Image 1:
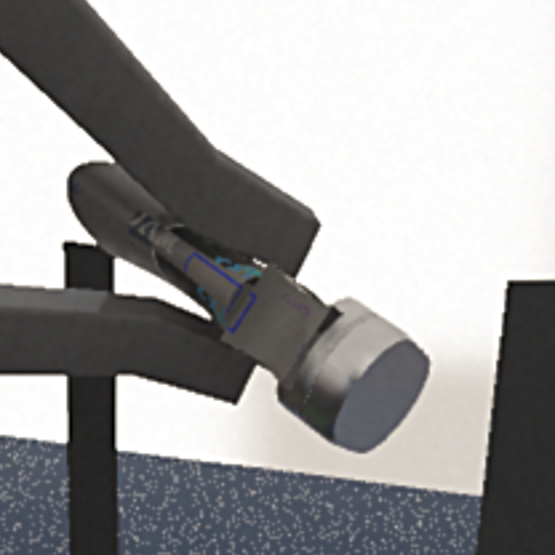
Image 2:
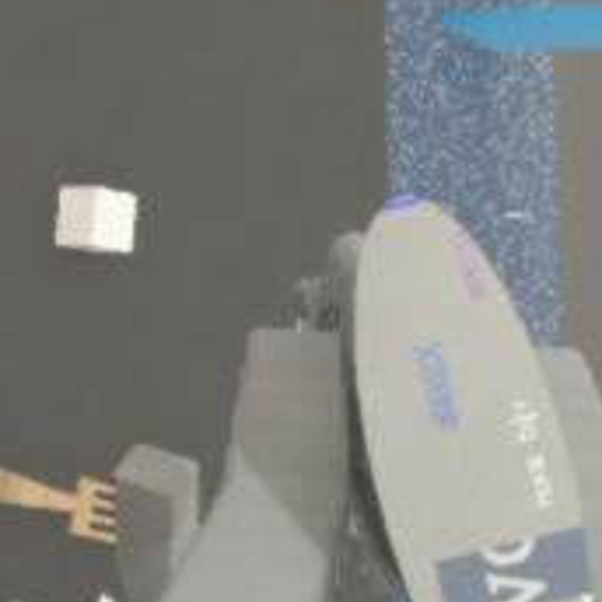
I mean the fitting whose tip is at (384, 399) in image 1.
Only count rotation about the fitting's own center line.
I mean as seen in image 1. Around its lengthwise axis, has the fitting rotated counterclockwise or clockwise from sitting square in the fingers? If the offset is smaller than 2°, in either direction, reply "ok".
clockwise
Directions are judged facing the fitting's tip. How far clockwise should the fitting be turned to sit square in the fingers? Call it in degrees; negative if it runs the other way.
-16.3
